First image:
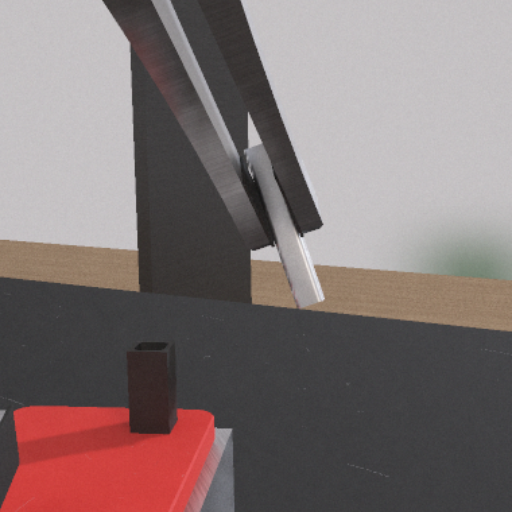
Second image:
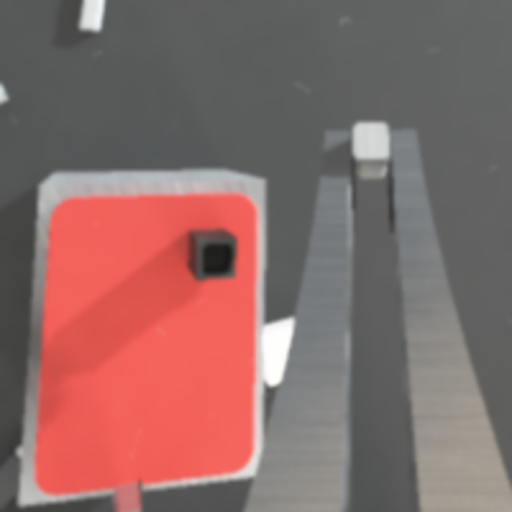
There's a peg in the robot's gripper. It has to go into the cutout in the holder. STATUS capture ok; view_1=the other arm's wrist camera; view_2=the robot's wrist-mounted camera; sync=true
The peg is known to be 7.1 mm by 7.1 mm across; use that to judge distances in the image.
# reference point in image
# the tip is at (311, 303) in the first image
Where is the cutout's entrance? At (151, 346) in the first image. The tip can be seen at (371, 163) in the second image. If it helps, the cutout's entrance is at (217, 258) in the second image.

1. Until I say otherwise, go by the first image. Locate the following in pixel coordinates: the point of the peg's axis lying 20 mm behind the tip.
(286, 230)
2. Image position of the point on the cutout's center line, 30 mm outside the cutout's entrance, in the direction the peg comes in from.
(146, 223)
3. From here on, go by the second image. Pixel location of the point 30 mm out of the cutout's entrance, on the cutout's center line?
(238, 279)
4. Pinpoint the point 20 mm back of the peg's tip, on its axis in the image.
(371, 154)
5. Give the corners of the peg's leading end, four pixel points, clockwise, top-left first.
(357, 149), (384, 148), (385, 177), (357, 177)
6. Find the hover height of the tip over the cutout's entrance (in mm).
6
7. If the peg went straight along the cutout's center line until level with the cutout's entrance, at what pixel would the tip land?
(364, 162)
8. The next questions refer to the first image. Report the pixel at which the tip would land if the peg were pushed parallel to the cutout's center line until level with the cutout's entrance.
(311, 325)
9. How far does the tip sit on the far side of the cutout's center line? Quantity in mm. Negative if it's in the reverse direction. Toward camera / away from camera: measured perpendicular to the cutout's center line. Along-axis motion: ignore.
16
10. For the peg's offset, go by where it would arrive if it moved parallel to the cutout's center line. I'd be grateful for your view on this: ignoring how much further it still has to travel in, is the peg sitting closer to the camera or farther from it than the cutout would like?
farther
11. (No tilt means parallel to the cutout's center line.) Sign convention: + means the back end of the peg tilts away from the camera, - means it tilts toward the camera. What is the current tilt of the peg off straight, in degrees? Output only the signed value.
+11
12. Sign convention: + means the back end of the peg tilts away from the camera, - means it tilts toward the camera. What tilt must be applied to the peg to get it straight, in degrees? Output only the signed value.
-11
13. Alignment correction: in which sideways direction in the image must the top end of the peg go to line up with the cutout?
Right
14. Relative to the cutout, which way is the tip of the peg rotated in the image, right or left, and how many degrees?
Right, 17 degrees
